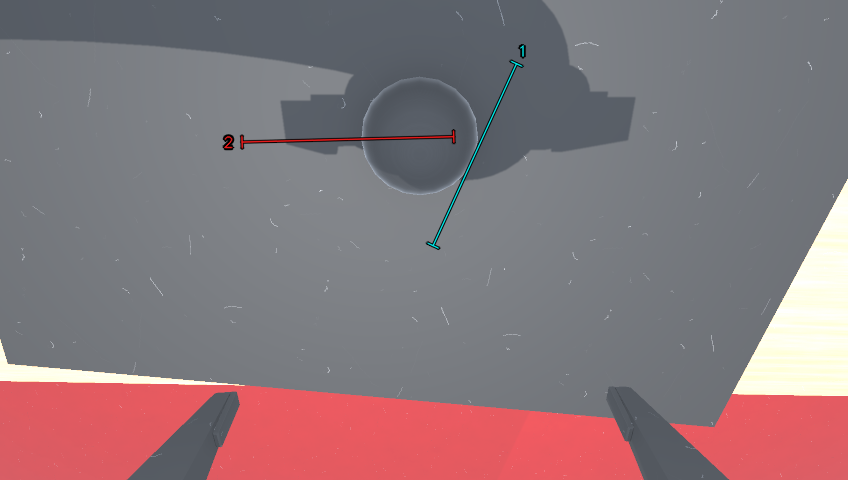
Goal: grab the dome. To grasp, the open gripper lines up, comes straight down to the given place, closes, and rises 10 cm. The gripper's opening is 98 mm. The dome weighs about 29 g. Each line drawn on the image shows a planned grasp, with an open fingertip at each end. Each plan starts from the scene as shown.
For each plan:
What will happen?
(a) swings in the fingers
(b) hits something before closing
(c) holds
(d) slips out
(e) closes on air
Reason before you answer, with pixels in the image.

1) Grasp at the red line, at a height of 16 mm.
Open fingertips: (242, 142) and (453, 136)
Way in: a finger hits the dome at (455, 144).
Answer: b

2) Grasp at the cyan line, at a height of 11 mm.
Open fingertips: (433, 245) and (516, 63)
Way in: clear.
The fingers overlap it by 4 mm from their tips.
They meet a corner or a slope.
That's too steep for friction to hold.
Answer: d
